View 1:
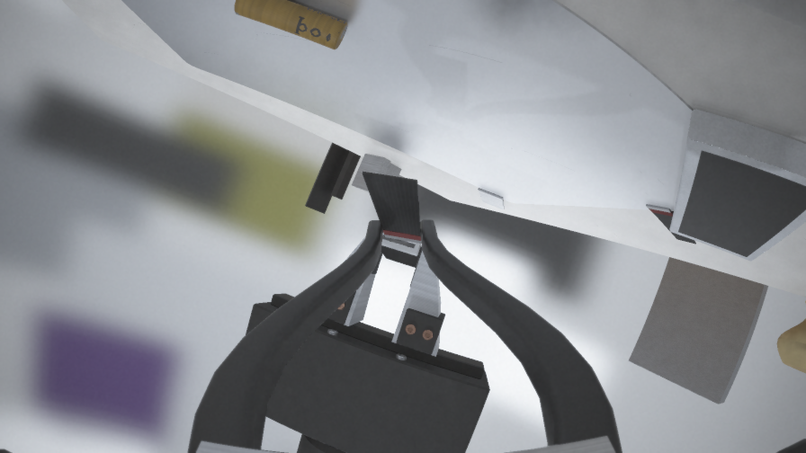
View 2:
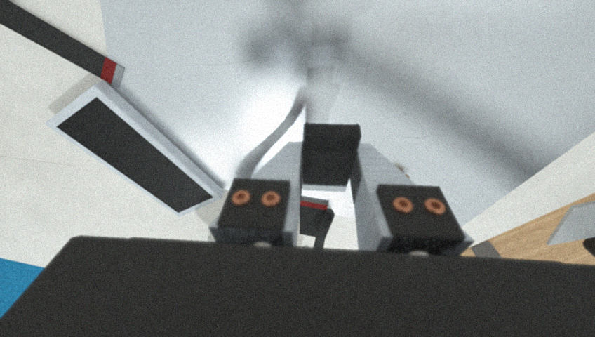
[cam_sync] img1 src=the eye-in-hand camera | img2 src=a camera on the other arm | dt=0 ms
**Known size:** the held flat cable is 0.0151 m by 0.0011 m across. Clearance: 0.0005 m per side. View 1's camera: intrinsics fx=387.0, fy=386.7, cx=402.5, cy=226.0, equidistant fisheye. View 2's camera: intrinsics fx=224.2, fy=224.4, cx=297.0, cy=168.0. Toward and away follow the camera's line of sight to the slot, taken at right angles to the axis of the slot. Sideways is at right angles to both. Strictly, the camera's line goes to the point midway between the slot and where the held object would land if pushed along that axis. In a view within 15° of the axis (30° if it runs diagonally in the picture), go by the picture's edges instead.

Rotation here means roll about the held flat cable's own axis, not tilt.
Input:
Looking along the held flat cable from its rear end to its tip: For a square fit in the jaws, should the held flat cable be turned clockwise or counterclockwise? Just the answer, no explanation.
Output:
Counterclockwise

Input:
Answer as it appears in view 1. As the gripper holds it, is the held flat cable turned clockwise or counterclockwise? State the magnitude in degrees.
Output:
Clockwise, 12°

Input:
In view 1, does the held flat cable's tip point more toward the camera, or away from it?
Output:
Away

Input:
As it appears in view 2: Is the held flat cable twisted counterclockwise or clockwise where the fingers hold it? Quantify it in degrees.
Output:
Counterclockwise, 12°

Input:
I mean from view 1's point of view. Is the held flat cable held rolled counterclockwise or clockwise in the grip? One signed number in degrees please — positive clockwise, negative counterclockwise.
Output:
+12
